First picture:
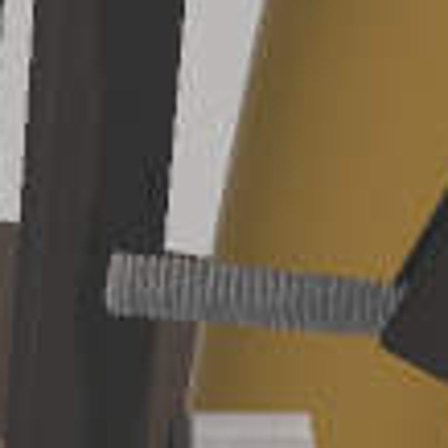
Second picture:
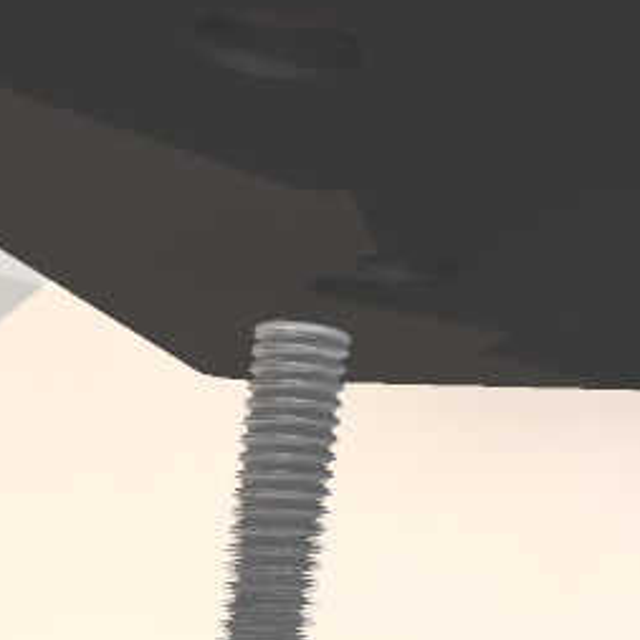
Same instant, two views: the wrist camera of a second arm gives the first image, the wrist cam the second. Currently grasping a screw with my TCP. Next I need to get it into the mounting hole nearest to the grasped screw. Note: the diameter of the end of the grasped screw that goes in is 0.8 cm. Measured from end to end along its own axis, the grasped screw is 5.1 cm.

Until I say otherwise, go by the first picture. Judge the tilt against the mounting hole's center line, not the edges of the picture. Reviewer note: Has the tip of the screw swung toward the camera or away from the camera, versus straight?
The tip has swung 3° away from the camera.
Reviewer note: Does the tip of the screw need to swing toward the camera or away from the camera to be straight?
The tip needs to swing 3° toward the camera.
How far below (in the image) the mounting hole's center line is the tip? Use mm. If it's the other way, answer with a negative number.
6.0
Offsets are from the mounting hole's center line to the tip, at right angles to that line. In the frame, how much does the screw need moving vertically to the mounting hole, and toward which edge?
6.0 mm, toward the top edge
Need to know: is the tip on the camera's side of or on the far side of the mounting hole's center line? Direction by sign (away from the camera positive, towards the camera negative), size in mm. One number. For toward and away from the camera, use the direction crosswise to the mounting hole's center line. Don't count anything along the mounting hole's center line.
-8.2
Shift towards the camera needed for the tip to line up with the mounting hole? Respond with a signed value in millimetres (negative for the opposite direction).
-8.2
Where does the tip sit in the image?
(112, 283)
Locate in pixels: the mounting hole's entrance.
(94, 233)
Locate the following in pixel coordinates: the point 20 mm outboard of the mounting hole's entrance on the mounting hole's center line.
(248, 248)
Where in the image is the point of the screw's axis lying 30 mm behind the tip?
(356, 306)
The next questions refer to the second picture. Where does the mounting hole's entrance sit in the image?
(408, 267)
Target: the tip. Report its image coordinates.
(303, 330)
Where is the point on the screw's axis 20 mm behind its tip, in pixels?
(271, 576)
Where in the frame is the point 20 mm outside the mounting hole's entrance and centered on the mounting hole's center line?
(393, 520)
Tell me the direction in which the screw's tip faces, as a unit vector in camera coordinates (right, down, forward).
[0.07, -0.97, 0.23]
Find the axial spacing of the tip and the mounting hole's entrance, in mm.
4.4 mm
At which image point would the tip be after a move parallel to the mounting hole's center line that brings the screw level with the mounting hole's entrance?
(307, 278)
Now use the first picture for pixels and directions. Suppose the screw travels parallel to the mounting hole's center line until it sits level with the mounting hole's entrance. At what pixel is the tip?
(77, 279)
